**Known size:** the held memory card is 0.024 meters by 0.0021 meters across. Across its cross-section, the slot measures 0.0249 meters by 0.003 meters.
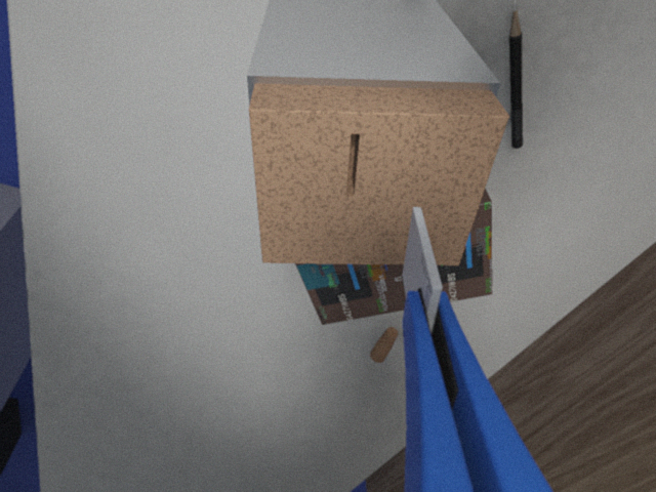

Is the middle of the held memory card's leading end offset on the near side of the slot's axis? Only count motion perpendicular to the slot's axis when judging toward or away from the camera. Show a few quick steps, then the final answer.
Leading end at (410, 242), slot at (352, 166)
Gap along the axis ≈ 40.3 mm
Pushed straight in, it lands at (392, 166)
Its miss has a component of 8.2 px to the far side
Scale that way ≈ 2.44 px/mm
Offset = 8.2 / 2.44 = 3.4 mm
=> no
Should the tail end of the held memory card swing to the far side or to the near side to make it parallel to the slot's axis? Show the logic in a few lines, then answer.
If it were straight, the held memory card would be seen about 43° from end-on
It's seen about 37° from end-on
Its tail end leans 43 - 37 = 6° to the near side, so its leading end points to the far side
=> far side
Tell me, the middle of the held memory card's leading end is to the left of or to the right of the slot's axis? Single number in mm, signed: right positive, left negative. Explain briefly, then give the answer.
Leading end at (410, 242), slot at (352, 166)
Gap along the axis ≈ 40.3 mm
Pushed straight in, it lands at (392, 166)
Its miss has a component of 39.2 px right
Scale that way ≈ 2.88 px/mm
Offset = 39.2 / 2.88 = 13.6 mm
=> 13.6
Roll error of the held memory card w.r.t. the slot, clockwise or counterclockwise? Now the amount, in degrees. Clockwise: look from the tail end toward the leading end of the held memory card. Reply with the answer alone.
1 deg counterclockwise
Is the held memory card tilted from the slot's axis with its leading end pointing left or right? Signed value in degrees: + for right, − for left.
1
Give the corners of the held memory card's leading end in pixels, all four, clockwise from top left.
(412, 206), (420, 206), (409, 275), (402, 274)
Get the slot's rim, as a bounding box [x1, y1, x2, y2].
[345, 133, 360, 195]
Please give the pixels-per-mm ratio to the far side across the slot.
2.5
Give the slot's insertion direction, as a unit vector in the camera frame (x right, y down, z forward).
[-0.02, -0.68, 0.73]
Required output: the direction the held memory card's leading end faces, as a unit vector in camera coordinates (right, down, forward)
[0.02, -0.62, 0.79]
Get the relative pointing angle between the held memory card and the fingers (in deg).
0
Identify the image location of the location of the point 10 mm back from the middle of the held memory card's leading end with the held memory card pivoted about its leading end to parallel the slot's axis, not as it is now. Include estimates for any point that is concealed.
(416, 267)
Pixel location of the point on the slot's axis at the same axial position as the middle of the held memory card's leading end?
(361, 243)
